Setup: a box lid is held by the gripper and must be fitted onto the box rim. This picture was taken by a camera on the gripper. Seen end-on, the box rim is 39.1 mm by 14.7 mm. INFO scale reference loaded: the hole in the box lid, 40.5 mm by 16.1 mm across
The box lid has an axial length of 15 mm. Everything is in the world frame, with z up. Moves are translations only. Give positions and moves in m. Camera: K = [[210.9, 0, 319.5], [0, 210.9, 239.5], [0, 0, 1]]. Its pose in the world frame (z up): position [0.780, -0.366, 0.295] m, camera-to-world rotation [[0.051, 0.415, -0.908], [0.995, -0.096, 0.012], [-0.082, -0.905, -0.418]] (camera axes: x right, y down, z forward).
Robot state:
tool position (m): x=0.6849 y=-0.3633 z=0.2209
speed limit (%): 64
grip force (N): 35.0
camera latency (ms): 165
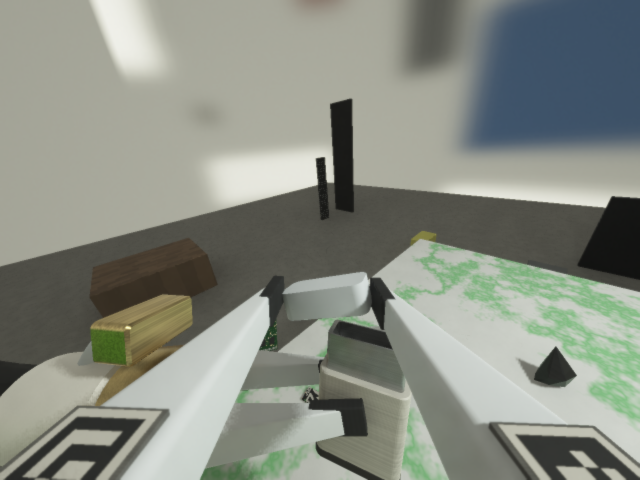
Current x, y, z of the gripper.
x=0.6849 y=-0.3633 z=0.2209
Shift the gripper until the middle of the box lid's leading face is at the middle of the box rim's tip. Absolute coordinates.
x=0.6962 y=-0.3453 z=0.2120
